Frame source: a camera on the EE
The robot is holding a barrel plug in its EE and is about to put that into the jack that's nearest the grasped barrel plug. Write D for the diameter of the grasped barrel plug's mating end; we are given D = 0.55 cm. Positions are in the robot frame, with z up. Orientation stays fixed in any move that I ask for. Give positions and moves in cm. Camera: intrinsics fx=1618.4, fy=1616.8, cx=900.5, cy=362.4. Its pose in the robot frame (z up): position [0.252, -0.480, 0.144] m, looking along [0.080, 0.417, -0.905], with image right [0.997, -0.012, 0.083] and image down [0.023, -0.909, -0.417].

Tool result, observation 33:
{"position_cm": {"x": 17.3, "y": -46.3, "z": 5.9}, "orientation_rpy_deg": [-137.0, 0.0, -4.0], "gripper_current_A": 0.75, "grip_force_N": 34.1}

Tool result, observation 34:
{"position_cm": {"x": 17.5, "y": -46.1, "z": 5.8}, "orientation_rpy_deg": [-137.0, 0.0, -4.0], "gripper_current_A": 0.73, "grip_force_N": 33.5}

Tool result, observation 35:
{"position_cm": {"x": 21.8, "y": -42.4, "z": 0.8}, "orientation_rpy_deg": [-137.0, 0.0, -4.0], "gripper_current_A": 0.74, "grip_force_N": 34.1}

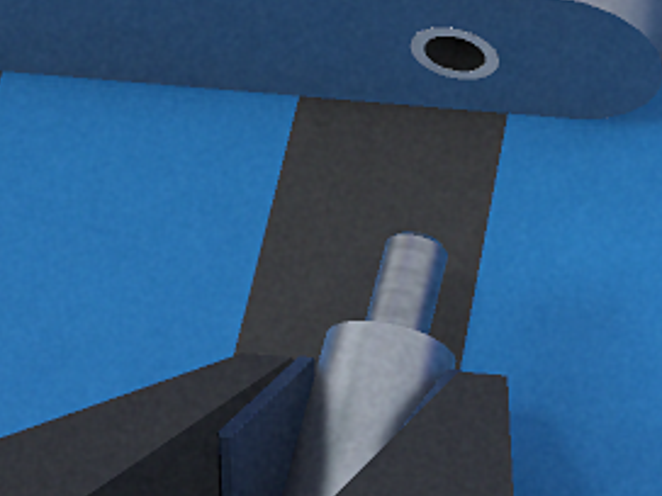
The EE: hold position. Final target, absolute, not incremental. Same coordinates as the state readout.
{"x": 21.8, "y": -42.4, "z": 0.8}
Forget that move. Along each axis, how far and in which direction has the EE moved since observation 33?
{"x": 4.5, "y": 3.9, "z": -5.1}
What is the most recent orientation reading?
[-137.0, 0.0, -4.0]
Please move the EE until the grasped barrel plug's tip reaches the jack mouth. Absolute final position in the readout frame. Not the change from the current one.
{"x": 21.9, "y": -40.4, "z": 0.9}
